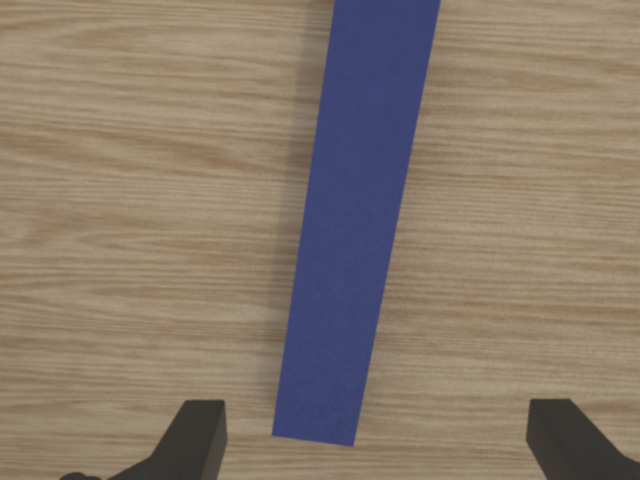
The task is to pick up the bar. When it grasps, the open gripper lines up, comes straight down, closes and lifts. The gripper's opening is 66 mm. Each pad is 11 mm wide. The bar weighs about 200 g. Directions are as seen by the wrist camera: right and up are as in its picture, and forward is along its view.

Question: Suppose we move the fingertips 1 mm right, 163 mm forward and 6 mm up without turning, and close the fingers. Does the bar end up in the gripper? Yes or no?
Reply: Yes
